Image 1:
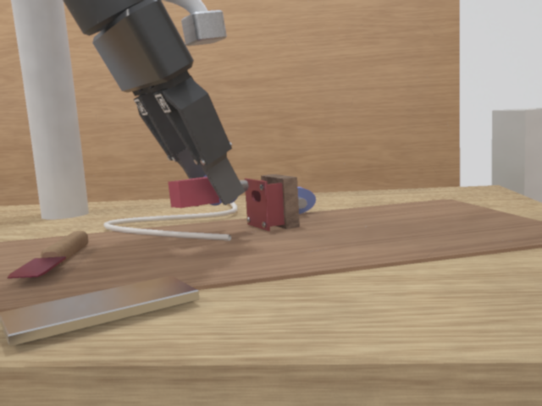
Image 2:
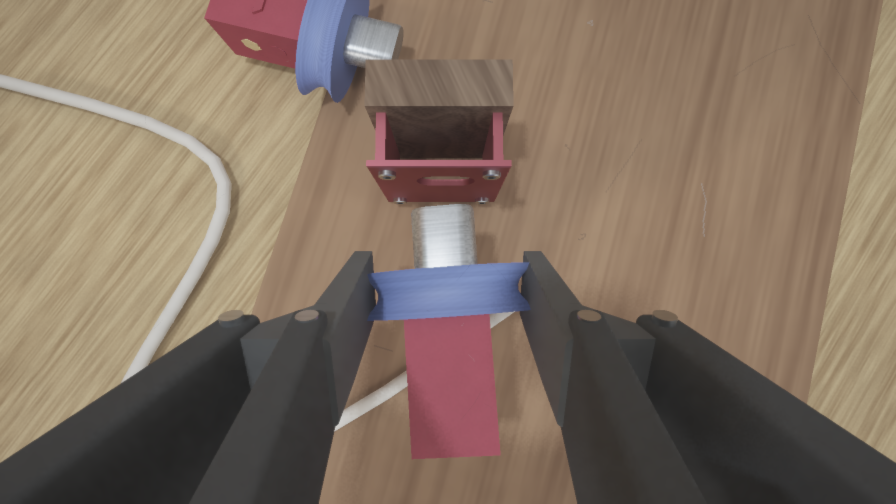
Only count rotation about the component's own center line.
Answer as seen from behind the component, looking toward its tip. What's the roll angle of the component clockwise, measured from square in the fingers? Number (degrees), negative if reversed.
-4
